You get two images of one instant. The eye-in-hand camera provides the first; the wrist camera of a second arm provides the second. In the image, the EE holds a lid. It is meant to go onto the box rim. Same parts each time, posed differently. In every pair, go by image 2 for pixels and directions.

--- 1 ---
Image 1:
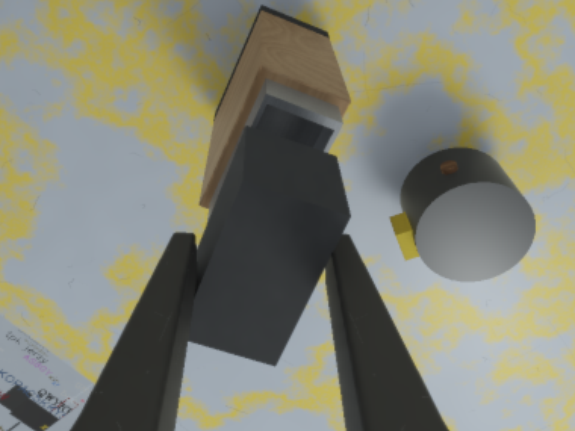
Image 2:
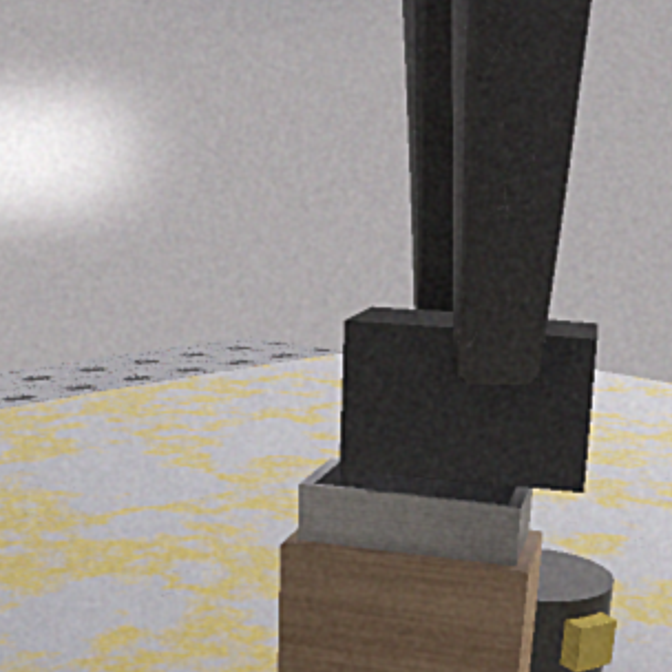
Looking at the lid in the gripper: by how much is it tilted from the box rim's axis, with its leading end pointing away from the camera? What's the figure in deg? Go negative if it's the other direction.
0.0
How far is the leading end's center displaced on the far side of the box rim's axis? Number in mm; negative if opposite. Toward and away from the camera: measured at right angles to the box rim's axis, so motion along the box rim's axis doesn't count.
-1.3
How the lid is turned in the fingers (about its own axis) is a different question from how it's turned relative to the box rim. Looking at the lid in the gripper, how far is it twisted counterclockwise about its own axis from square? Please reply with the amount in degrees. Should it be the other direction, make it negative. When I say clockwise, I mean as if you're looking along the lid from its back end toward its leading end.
-20.1
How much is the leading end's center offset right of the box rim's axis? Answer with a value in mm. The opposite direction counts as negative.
11.1
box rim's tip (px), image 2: [419, 481]
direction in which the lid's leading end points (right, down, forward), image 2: [-0.03, 0.95, 0.30]

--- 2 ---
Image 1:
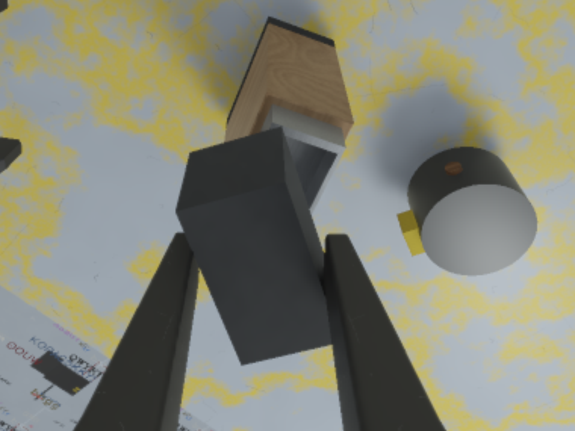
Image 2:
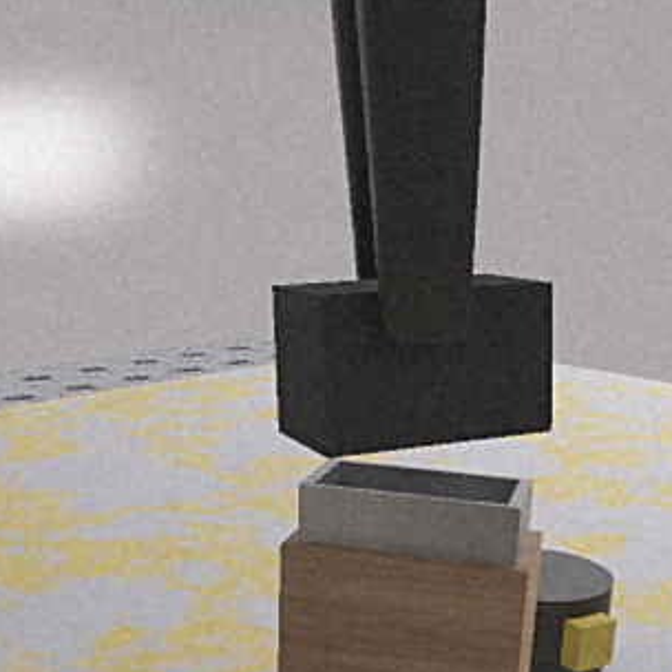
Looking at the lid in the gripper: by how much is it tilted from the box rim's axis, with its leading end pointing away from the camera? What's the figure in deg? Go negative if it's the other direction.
-0.3
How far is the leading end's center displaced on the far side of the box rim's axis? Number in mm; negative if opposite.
-6.5
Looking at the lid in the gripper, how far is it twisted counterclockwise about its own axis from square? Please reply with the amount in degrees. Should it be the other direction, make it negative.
17.8
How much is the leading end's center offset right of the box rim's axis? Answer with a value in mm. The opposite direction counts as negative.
-1.8
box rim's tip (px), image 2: [419, 481]
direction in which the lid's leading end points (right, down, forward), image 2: [0.04, 0.96, 0.29]

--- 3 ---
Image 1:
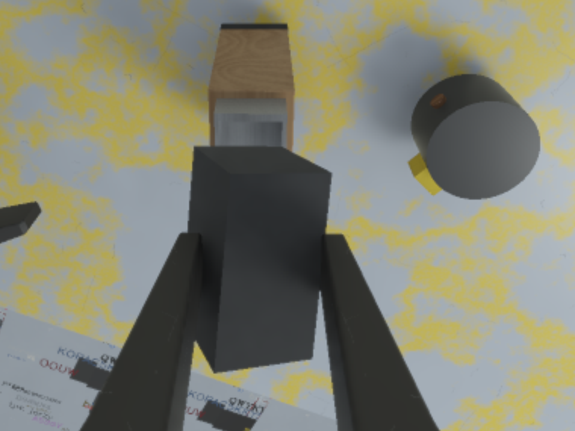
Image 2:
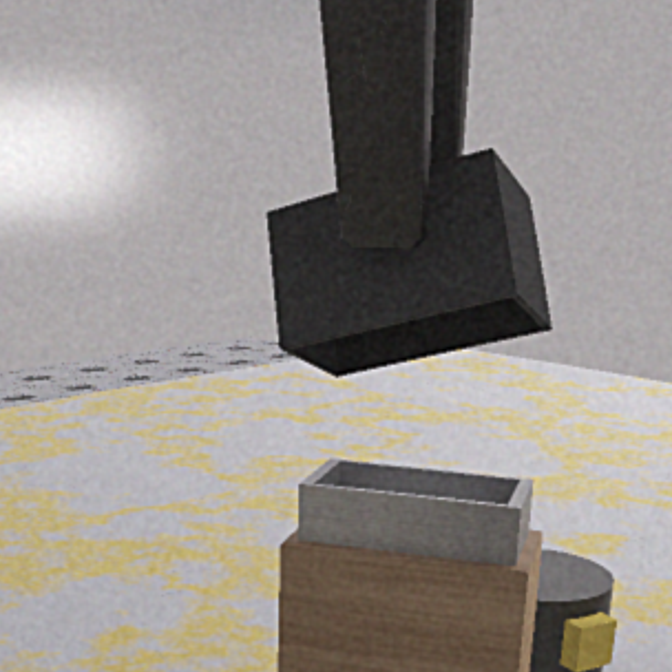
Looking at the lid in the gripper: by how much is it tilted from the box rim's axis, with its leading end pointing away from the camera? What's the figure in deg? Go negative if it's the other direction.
-25.7
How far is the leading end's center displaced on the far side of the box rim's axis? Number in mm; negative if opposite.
-5.3
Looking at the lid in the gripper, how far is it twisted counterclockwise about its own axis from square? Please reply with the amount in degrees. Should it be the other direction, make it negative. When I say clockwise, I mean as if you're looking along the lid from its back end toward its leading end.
-5.2
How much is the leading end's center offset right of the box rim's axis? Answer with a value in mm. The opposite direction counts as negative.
-1.9
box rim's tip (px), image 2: [419, 481]
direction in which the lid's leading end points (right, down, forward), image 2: [0.10, 0.98, -0.15]

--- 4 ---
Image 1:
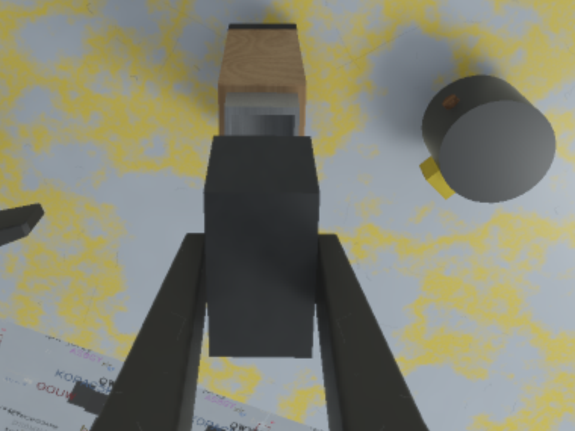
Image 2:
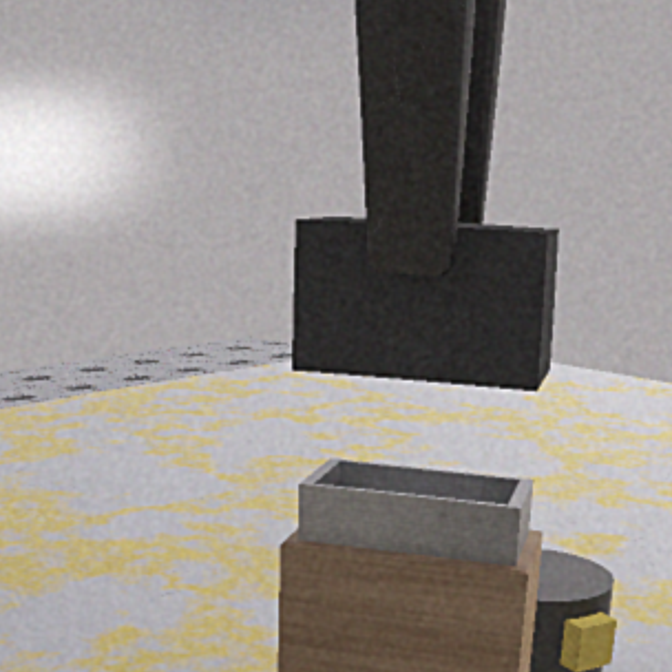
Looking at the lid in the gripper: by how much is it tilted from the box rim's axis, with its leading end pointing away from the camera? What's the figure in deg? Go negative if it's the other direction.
0.0
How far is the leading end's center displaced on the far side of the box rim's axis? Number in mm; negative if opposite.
0.0
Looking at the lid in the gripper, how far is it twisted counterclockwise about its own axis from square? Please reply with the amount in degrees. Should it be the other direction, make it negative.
0.0
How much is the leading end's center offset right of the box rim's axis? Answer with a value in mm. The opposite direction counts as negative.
0.0
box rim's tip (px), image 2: [419, 481]
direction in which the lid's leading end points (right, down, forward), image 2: [-0.03, 0.95, 0.30]

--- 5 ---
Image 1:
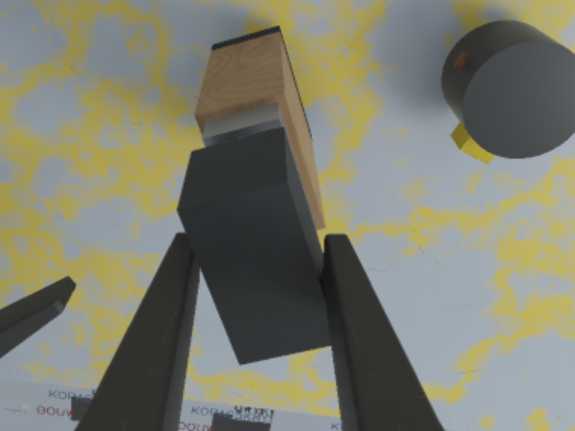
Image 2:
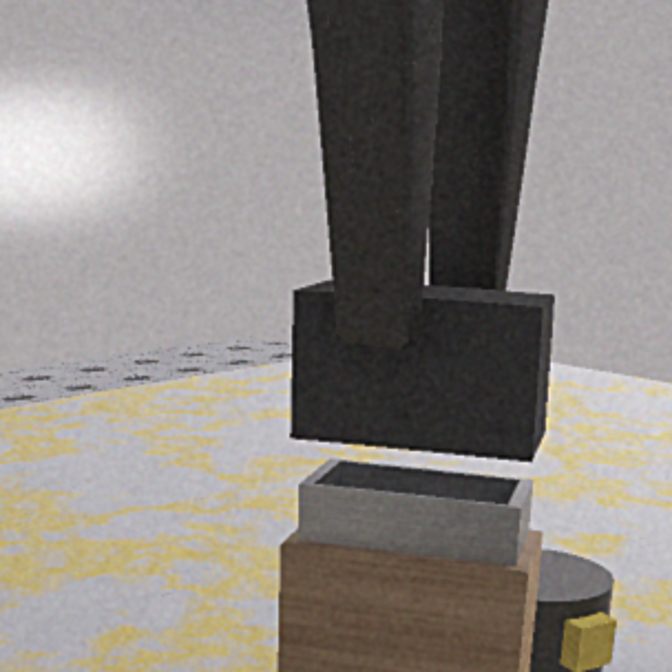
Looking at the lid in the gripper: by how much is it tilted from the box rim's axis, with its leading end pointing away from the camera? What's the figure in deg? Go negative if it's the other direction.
0.1
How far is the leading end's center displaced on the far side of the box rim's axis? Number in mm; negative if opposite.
0.0
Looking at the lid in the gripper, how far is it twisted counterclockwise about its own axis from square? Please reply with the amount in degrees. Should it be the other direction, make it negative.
16.7
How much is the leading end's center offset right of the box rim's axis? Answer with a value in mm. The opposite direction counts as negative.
0.0
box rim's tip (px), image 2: [419, 481]
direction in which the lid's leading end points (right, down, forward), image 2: [-0.02, 0.95, 0.30]

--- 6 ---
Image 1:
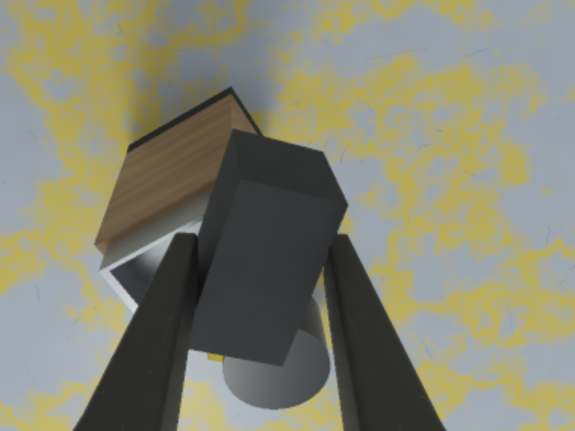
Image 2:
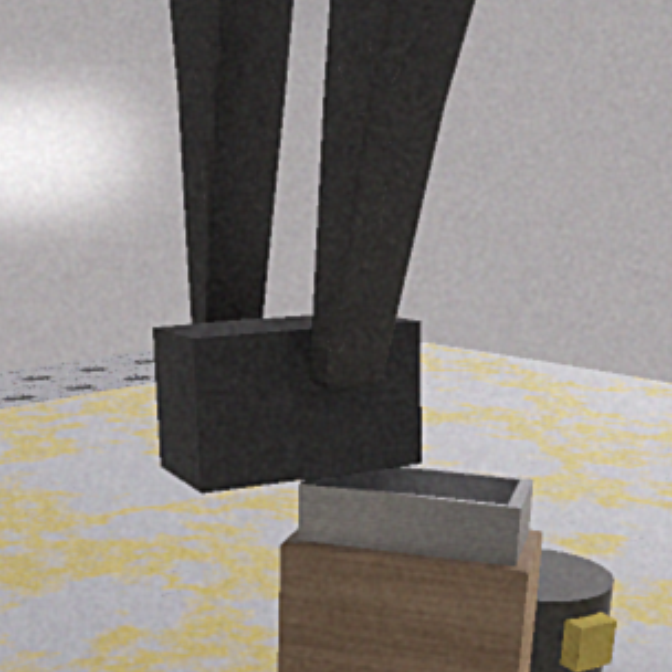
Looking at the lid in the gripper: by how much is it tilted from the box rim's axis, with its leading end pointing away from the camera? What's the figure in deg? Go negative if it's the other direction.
-1.4
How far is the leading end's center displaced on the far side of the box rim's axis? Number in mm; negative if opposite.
1.7
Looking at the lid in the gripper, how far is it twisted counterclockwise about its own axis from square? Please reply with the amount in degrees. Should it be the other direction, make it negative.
-17.6
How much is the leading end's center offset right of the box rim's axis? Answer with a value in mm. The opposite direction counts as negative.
-30.7
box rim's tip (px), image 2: [419, 481]
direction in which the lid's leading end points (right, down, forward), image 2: [0.03, 0.96, 0.28]
